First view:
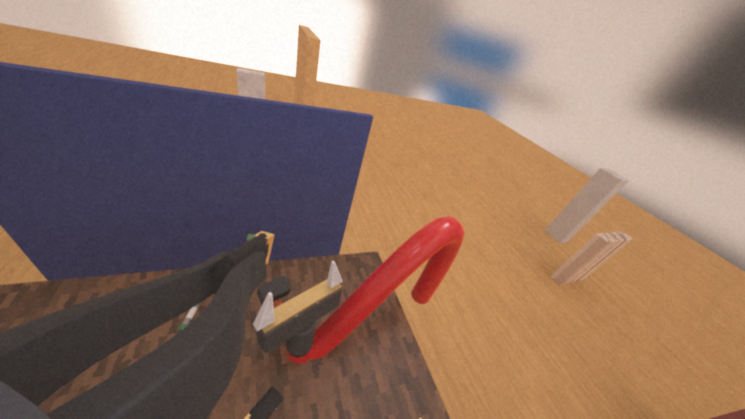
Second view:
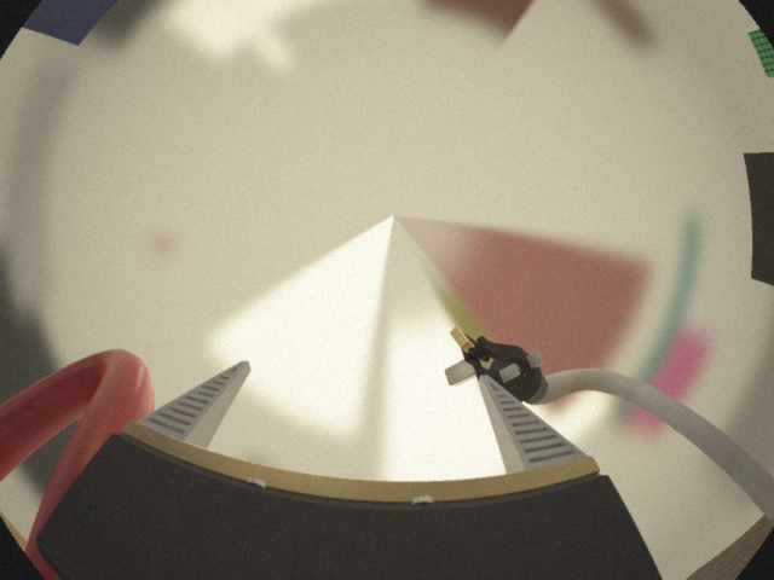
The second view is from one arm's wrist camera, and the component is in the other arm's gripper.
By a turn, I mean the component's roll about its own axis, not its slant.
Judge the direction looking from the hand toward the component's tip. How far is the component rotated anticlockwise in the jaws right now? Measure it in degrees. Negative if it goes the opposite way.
-16
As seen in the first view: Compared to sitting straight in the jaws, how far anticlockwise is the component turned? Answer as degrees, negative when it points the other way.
-16
